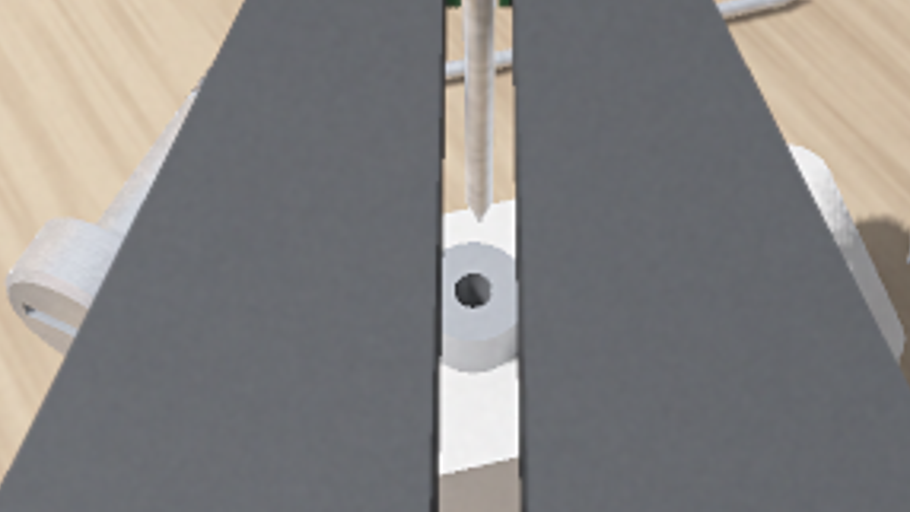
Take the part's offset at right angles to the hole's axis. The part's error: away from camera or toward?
Toward the camera.
